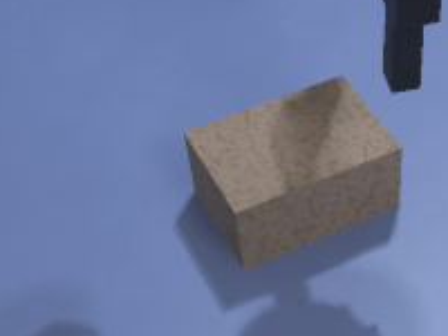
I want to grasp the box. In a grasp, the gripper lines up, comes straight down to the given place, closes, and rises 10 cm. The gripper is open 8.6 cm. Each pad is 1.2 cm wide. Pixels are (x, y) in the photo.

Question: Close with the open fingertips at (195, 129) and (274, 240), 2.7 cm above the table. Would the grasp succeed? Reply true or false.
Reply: true
